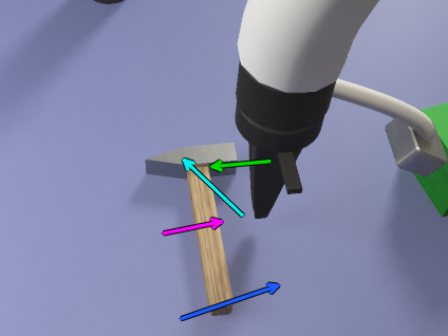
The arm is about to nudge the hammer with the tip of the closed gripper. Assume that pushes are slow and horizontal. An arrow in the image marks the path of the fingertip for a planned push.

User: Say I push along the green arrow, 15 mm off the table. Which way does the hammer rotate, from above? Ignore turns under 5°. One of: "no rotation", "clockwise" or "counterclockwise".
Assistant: no rotation
